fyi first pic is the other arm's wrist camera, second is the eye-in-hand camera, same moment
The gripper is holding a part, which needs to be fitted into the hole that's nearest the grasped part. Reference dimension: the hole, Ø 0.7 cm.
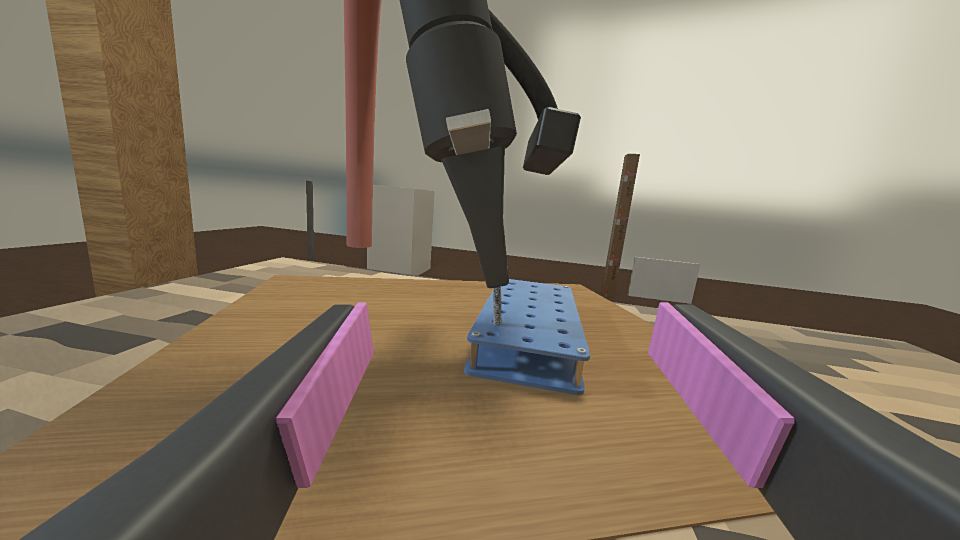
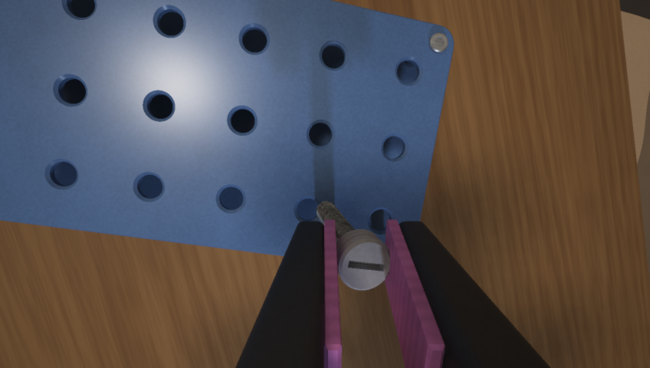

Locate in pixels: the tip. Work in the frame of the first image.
(497, 323)
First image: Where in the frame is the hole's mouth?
(497, 321)
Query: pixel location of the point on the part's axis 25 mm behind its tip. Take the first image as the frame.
(496, 290)
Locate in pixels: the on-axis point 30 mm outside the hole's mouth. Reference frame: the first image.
(501, 280)
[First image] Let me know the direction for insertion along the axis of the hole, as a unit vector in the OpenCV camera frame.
[-0.09, 0.97, 0.22]
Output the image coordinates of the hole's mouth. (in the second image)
(308, 210)
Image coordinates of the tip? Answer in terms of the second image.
(325, 210)
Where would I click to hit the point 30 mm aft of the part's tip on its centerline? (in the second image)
(355, 250)
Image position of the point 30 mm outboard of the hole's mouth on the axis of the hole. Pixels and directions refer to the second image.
(318, 235)
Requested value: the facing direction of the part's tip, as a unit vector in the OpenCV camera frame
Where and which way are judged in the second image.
[-0.22, -0.23, 0.95]
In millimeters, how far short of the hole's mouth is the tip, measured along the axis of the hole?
0.6 mm
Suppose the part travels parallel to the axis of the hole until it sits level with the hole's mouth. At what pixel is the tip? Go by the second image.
(325, 209)
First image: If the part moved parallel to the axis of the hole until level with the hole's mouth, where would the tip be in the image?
(497, 324)
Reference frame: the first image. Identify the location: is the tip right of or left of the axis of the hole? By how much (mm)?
right, 0.4 mm
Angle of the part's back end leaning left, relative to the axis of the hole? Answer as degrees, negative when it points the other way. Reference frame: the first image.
6
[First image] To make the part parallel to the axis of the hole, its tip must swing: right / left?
left
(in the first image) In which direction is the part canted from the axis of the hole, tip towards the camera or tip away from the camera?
away
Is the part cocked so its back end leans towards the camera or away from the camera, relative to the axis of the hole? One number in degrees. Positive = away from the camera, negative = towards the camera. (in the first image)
-6
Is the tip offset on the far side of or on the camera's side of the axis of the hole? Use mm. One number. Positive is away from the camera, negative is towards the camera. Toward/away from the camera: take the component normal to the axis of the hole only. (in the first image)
-5.2
